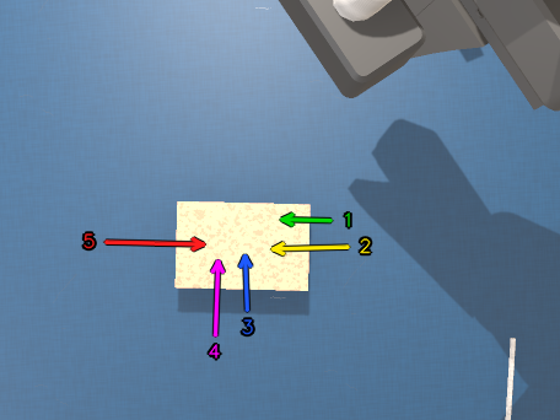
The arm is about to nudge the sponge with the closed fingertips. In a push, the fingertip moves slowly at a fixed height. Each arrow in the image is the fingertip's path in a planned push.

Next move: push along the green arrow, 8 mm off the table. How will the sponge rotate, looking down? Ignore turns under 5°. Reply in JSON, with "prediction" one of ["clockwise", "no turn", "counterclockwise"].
{"prediction": "counterclockwise"}
